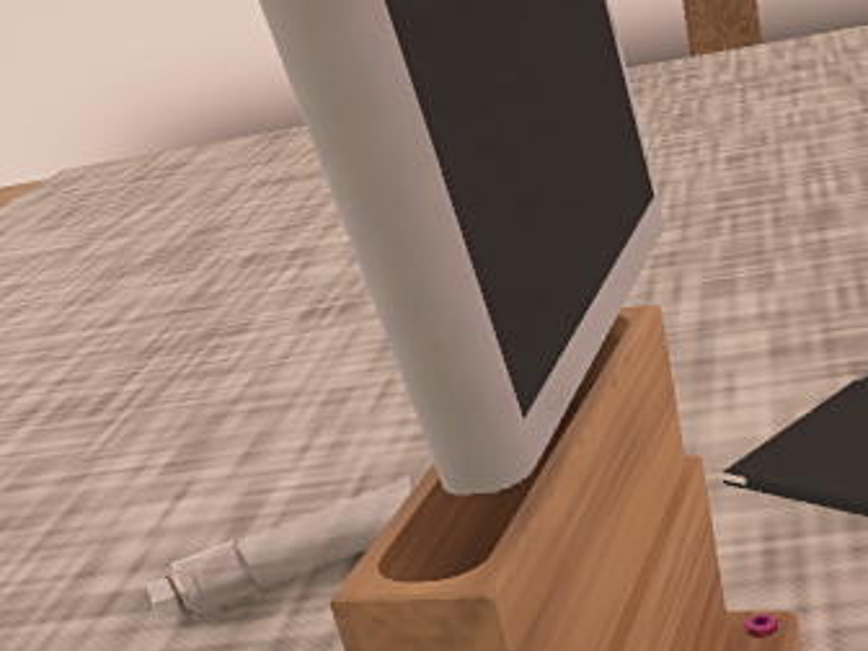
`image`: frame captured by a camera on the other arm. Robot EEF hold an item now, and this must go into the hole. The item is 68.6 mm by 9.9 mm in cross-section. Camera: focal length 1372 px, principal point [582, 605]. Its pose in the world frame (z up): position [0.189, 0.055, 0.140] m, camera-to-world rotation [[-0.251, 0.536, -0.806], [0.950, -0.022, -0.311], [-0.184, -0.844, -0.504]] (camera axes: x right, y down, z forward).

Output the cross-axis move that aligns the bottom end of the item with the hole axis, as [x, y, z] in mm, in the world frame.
[4.5, -6.4, 0.0]
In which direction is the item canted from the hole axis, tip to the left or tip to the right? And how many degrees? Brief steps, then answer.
Tip at [570, 338]
30 mm back along its center line: [491, 78]
If it were straight, that would be at [516, 69]
The difference has a component of 25.7 px to the left
At about 9.53 px/mm, that's 25.7 / 9.53 = 2.7 mm
Its tail end leans asin(2.7 / 30) = 5° that way, so its tip points to the right
Answer: right, 5°
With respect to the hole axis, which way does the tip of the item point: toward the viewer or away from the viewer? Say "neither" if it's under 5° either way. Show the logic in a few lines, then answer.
Tip at [570, 338]
30 mm back along its center line: [491, 78]
If it were straight, that would be at [516, 69]
The difference has a component of 1.9 px toward the viewer
At about 1.6 px/mm, that's 1.9 / 1.6 = 1.2 mm
Its tail end leans asin(1.2 / 30) = 2° that way, so its tip points away from the viewer
Answer: neither
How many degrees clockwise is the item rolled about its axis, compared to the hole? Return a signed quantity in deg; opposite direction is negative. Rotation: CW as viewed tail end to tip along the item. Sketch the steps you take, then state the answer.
Across its tip, its midline runs from [531, 343] to [609, 332]
Matched to the hole, that would run from [530, 344] to [610, 331]
So it's rolled about 1° clockwise
Answer: +1
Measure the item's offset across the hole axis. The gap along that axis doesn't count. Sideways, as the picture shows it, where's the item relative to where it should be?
Too far right
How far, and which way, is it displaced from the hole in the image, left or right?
7.6 mm right
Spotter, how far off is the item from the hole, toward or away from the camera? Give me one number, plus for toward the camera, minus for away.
-2.0 mm
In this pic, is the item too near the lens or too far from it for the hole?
Too far
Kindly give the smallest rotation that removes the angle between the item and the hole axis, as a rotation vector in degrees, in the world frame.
[-4, -4, 0]
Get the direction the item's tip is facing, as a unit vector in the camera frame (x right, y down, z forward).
[0.27, 0.80, 0.54]
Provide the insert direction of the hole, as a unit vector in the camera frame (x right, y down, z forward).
[0.18, 0.84, 0.50]
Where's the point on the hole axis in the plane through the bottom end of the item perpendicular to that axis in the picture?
[507, 357]
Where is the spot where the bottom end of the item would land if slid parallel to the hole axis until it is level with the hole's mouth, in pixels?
[583, 405]
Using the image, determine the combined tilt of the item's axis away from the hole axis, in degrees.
6°
